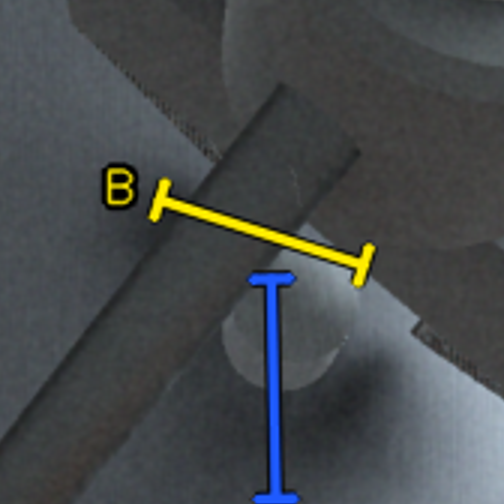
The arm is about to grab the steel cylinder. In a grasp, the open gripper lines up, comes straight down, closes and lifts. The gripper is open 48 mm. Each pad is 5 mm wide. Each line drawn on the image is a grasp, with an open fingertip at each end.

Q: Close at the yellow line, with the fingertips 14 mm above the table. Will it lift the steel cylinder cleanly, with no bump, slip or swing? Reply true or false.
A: false
